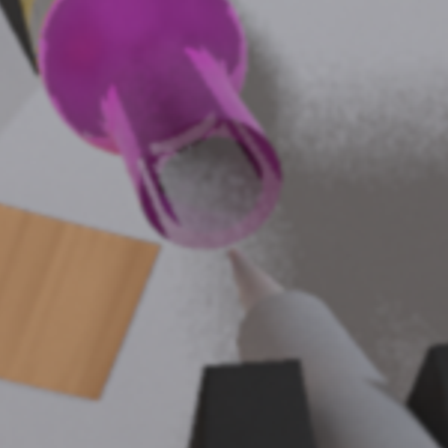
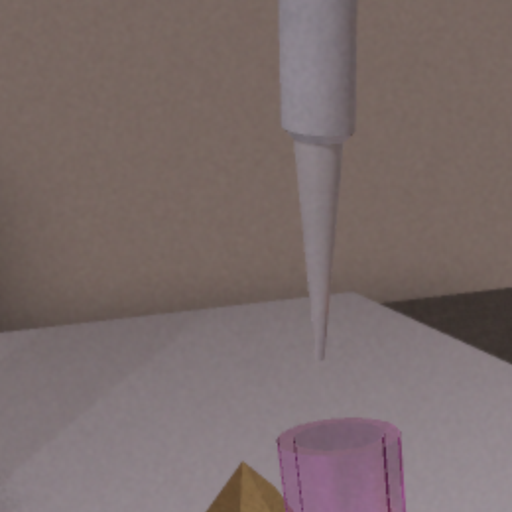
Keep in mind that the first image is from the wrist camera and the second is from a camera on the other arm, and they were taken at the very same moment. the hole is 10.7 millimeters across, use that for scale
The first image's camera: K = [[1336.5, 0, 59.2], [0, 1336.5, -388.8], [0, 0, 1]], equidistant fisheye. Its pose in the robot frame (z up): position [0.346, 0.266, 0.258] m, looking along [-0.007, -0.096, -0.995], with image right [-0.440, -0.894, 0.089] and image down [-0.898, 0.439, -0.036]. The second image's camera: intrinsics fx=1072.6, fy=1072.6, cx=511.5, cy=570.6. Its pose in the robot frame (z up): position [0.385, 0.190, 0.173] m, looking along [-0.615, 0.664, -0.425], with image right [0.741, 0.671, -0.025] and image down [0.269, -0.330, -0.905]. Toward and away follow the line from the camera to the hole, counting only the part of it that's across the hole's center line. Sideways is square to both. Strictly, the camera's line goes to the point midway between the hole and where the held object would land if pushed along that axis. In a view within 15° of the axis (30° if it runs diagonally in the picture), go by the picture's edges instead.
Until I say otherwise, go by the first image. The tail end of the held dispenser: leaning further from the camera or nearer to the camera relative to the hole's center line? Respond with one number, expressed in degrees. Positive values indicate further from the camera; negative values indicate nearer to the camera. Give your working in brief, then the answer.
If it were straight, the held dispenser would be seen about 28° from end-on
It's seen about 18° from end-on
Its tail end leans 28 - 18 = 10° nearer to the camera, so its tip points further from the camera
Answer: -10

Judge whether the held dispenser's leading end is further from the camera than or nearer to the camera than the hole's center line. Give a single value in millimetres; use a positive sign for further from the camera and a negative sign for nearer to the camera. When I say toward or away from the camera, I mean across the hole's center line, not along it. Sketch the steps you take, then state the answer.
The first image: tip at [233, 253], hole at [211, 185]
The second image: tip at [319, 359], hole at [339, 435]
Let g be the gap along the axis, d the offset away from the first image's camera, and s the offset to the right in the first image
s ≈ -1.1 mm
In the first image it looks 6.9 mm out along the axis: 0.43 g + 0.9 d + 0.01 s = 6.9
In the second image it looks 9.1 mm out along the axis: 0.95 g + 0.24 d - 0.18 s = 9.1
Solving: g = 8.5 mm, d = 3.6 mm
Answer: +3.6
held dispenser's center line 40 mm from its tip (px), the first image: [327, 401]
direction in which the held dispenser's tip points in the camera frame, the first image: [-0.03, 0.21, 0.98]
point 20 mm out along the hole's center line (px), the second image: [322, 263]
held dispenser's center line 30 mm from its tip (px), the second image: [318, 86]
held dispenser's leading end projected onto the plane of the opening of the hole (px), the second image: [326, 427]
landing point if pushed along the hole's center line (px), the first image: [216, 218]

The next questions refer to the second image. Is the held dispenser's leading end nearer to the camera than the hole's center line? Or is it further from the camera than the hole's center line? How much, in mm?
further, 3.6 mm

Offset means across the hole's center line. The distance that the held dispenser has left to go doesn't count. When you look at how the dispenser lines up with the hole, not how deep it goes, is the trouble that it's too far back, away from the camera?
Yes
